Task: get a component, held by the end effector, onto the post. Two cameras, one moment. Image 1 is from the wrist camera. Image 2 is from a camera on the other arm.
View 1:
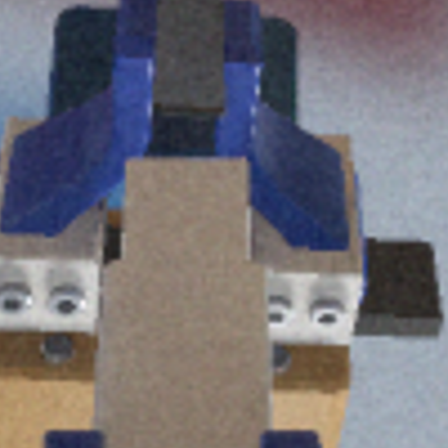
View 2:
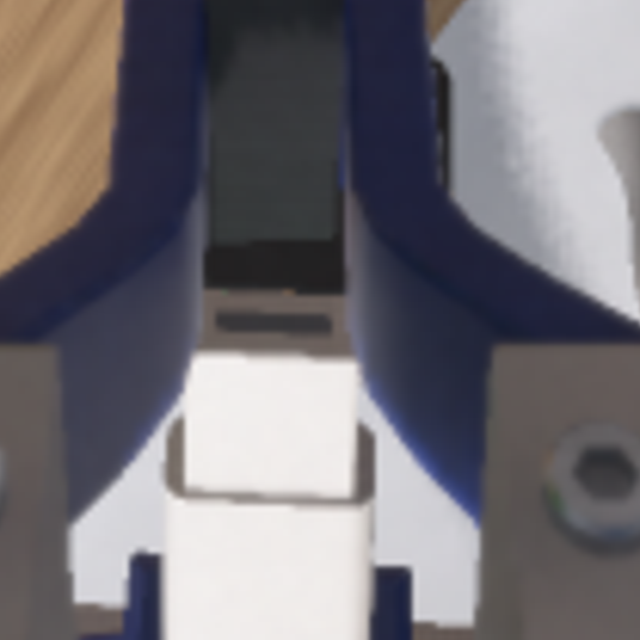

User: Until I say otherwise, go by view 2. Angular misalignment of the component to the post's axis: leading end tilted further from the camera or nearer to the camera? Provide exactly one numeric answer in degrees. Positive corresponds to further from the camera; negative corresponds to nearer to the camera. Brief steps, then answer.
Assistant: Leading end at [273, 322]
30 mm back along its center line: [268, 582]
If it were straight, that would be at [271, 490]
The difference has a component of 97.0 px nearer to the camera
At about 12.3 px/mm, that's 97.0 / 12.3 = 7.9 mm
Its rear end leans asin(7.9 / 30) = 15° that way, so its leading end points further from the camera
=> 15
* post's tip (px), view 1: [188, 113]
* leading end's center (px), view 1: [187, 175]
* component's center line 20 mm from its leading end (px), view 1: [184, 320]
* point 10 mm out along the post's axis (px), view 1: [187, 157]
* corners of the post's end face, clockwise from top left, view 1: [155, 108], [222, 113], [221, 118], [154, 113]
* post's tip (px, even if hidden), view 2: [273, 233]
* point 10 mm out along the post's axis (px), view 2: [272, 299]
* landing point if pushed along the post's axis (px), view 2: [274, 233]
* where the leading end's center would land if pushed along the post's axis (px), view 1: [188, 113]
